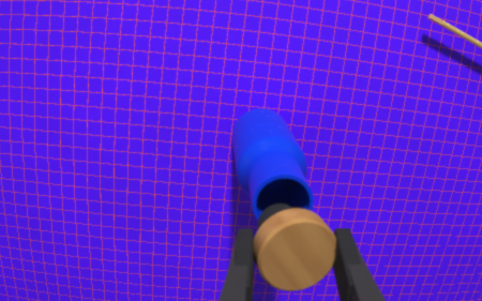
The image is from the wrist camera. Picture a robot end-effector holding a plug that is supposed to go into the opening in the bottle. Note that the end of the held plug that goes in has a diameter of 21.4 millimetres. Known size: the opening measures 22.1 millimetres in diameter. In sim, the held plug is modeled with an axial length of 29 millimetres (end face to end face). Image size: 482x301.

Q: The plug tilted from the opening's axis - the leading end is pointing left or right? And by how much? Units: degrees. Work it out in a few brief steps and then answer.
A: Leading end at (277, 223)
20 mm back along its center line: (292, 245)
If it were straight, that would be at (285, 247)
The difference has a component of 7.4 px right
At about 2.7 px/mm, that's 7.4 / 2.7 = 2.7 mm
Its rear end leans asin(2.7 / 20) = 8° that way, so its leading end points left
So: left, 8 deg
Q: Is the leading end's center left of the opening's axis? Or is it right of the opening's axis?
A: left
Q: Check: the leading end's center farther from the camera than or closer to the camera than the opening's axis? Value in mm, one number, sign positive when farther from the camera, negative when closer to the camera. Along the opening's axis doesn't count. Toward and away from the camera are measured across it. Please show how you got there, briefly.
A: Leading end at (277, 223), opening at (283, 203)
Gap along the axis ≈ 1.3 mm
Pushed straight in, it lands at (277, 221)
Its miss has a component of 15.7 px farther from the camera
Scale that way ≈ 2.16 px/mm
Offset = 15.7 / 2.16 = 7.3 mm
So: 7.3
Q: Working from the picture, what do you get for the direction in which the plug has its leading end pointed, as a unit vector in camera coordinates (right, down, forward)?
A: [-0.24, -0.29, 0.92]
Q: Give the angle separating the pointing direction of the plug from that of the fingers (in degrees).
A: 14 deg
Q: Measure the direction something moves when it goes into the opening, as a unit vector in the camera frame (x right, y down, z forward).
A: [-0.11, -0.33, 0.94]
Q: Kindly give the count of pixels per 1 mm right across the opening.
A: 2.5
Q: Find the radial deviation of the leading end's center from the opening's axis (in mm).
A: 8.5 mm
